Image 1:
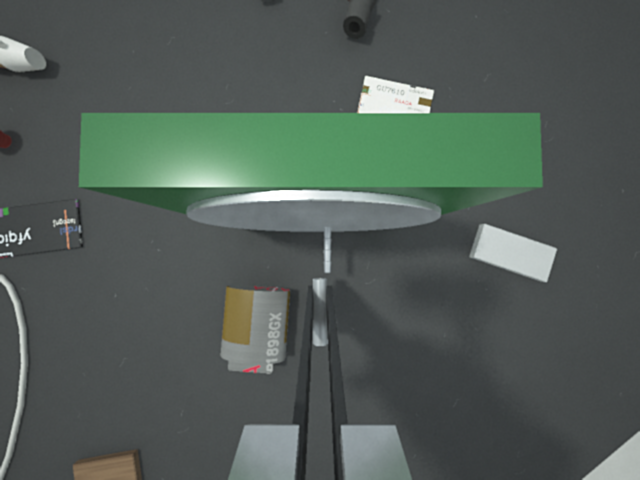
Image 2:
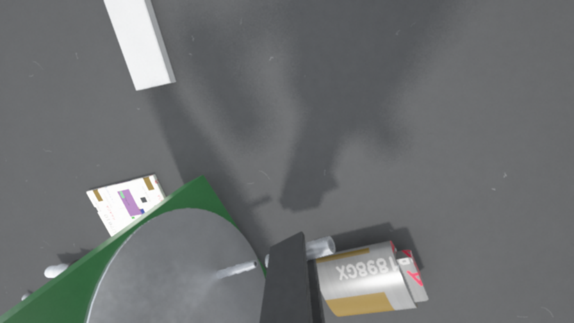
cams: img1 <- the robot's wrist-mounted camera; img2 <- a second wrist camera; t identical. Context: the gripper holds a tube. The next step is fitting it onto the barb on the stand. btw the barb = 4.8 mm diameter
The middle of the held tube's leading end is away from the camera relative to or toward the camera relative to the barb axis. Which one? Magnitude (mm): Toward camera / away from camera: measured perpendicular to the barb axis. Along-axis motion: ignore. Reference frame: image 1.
away, 4.6 mm

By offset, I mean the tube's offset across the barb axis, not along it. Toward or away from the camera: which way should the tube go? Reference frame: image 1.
Toward the camera

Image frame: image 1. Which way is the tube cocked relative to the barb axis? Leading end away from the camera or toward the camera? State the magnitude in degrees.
away, 2 degrees
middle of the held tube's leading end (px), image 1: (319, 278)
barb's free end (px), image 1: (327, 272)
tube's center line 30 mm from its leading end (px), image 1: (320, 328)
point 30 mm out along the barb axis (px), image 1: (327, 322)
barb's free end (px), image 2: (255, 263)
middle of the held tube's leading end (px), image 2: (269, 262)
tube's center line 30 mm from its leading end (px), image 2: (315, 249)
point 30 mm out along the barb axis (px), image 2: (302, 249)
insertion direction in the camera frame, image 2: [-0.83, 0.40, 0.40]
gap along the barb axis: 4.6 mm
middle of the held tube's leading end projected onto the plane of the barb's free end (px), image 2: (262, 264)
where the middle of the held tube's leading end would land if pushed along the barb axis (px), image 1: (319, 271)

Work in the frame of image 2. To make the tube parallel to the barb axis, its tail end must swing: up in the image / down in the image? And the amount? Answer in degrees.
0 degrees
